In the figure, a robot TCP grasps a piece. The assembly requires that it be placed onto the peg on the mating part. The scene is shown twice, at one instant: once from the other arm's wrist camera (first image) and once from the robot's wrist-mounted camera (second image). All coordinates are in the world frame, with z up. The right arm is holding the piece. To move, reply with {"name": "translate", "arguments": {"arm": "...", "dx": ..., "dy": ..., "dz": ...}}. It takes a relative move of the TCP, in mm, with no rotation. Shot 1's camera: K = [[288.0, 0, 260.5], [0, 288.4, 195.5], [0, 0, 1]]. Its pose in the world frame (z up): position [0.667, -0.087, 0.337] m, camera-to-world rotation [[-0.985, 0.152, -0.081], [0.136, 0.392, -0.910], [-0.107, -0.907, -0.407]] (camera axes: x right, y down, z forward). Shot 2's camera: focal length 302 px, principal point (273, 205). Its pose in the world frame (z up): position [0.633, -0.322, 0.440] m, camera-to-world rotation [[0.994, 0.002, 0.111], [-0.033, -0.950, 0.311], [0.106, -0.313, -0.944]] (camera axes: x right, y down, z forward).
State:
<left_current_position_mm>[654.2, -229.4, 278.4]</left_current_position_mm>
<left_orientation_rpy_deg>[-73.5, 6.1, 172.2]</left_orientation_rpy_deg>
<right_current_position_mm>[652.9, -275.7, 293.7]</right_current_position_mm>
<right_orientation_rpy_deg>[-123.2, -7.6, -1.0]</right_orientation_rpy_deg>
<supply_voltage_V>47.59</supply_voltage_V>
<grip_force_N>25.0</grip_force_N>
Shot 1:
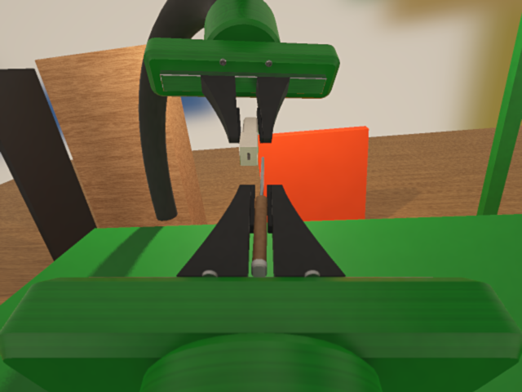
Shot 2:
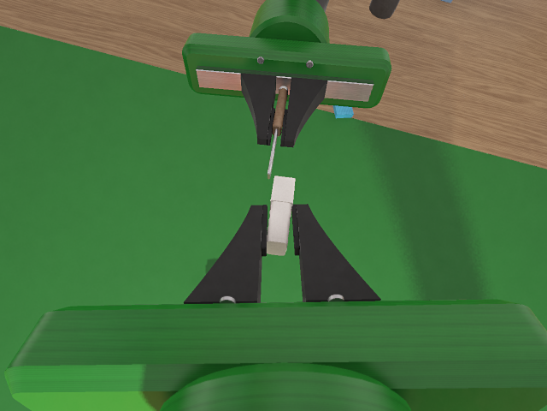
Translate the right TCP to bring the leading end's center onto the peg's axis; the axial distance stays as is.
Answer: {"name": "translate", "arguments": {"arm": "right", "dx": -8.9, "dy": 1.6, "dz": -0.4}}
